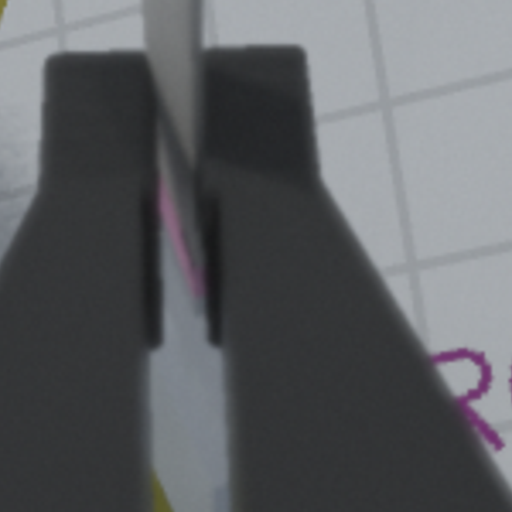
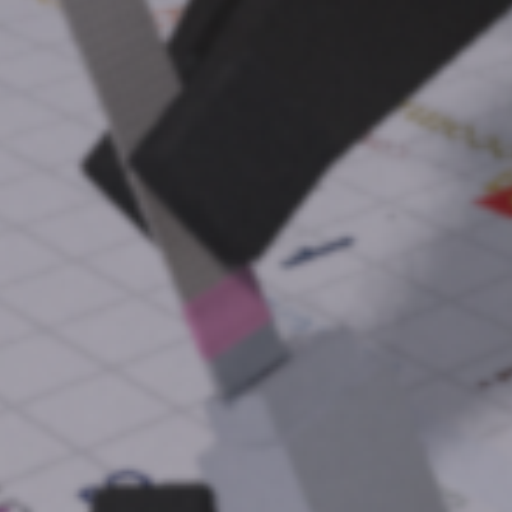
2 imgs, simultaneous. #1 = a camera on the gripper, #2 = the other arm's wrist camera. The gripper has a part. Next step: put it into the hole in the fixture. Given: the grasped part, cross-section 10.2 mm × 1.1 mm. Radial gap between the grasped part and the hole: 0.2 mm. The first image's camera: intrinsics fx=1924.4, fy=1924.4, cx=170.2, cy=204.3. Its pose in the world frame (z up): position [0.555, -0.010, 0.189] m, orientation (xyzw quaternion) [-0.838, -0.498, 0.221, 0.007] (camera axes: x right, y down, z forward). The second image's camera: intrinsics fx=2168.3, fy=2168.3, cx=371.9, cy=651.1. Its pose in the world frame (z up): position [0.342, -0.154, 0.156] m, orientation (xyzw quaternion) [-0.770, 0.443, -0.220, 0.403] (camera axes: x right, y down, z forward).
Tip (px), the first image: (179, 257)
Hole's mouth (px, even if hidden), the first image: (228, 319)
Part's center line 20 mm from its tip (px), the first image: (175, 146)
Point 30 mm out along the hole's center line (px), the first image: (231, 152)
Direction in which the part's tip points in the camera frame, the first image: [0.02, 0.41, 0.91]
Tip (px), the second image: (252, 375)
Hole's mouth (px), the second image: (277, 363)
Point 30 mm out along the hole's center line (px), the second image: (167, 84)
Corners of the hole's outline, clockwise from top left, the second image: (243, 386), (298, 343), (310, 341), (254, 384)
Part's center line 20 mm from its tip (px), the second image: (178, 188)
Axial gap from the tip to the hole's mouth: 1 mm
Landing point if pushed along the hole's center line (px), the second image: (256, 385)
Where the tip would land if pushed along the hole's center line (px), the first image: (179, 263)
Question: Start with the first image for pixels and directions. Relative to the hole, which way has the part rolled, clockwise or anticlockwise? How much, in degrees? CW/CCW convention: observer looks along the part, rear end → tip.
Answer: 5° clockwise
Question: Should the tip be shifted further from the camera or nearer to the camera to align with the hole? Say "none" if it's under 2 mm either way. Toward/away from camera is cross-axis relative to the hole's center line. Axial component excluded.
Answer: Nearer
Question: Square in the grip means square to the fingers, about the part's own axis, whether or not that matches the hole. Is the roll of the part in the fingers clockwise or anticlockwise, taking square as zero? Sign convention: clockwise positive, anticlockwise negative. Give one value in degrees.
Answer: -17
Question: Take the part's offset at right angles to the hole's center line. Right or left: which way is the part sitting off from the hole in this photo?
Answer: left
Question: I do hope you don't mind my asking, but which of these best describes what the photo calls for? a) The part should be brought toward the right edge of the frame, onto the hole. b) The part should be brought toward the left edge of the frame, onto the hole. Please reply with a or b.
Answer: a
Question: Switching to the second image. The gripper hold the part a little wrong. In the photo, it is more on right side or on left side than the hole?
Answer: Left side
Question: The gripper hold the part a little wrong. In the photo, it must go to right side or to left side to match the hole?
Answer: Right side
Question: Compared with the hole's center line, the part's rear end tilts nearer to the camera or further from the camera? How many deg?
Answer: 0°
